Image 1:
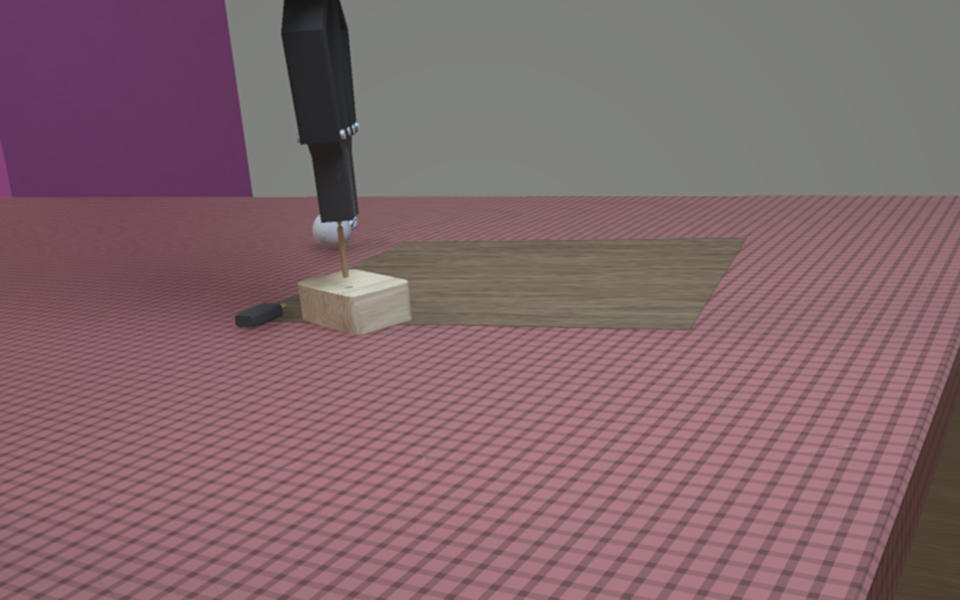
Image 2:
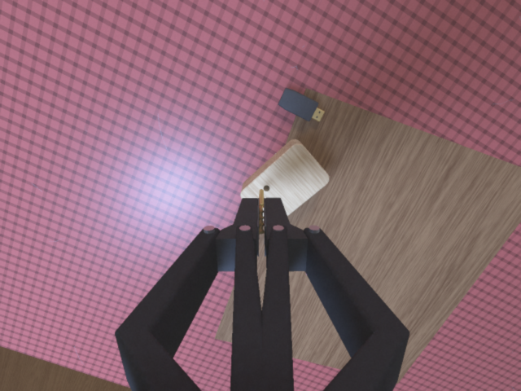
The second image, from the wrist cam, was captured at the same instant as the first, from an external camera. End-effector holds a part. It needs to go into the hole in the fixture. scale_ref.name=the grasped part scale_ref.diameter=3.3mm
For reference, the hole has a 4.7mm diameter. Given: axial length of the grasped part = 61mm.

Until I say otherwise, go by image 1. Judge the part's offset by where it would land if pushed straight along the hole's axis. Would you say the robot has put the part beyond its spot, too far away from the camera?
No
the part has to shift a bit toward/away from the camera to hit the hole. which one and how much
away, 3.7 mm
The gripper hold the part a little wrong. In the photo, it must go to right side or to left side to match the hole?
Right side
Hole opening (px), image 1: (349, 287)
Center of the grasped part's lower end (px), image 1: (346, 277)
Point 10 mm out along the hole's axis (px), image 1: (346, 268)
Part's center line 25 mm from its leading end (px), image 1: (340, 230)
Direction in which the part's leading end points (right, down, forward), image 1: [0.09, 0.97, 0.25]
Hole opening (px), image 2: (266, 188)
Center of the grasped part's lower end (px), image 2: (261, 191)
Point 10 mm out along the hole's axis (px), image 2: (266, 193)
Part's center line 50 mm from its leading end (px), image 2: (261, 222)
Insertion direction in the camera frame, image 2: [0.00, -0.35, 0.94]
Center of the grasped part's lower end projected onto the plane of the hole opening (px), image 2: (261, 188)
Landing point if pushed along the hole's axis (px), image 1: (347, 288)
